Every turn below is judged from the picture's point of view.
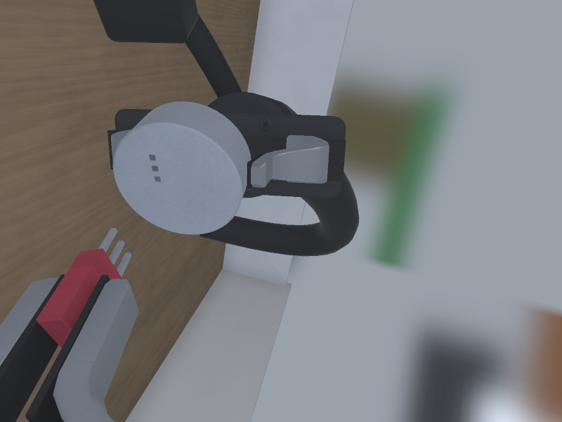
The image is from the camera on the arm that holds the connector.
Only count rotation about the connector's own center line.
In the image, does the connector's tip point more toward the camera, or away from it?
away
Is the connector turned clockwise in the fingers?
no
